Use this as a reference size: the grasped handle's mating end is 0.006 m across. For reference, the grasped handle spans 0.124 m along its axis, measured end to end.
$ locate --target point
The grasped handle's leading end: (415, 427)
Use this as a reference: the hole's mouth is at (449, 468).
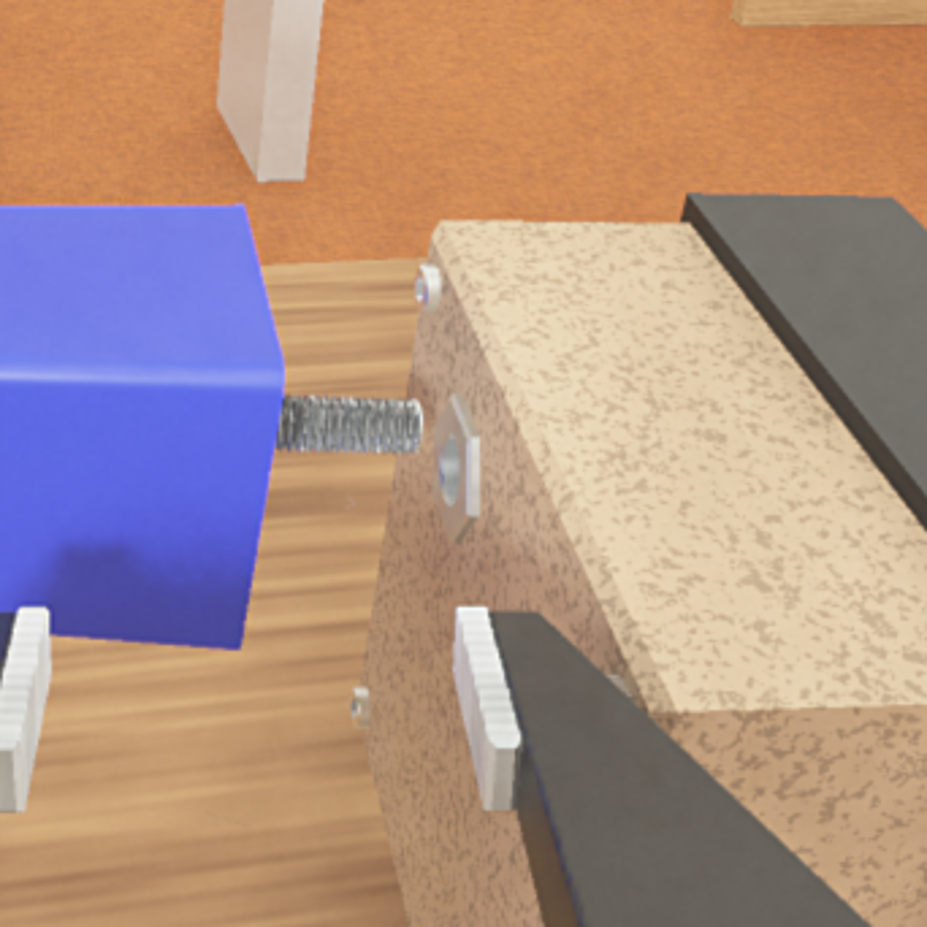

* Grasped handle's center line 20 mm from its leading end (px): (219, 420)
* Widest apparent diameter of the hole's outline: 67 px
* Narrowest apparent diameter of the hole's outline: 18 px
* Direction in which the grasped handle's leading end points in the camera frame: [0.99, 0.04, 0.16]
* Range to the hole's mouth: 15.9 cm
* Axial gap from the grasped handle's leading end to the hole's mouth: 3.5 mm
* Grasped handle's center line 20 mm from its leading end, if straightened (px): (218, 428)
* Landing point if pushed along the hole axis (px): (449, 427)

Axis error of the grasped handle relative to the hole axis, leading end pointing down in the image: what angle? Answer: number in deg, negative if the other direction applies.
2

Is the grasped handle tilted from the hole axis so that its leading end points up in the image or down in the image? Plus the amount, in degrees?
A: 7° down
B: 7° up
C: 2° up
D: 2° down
D
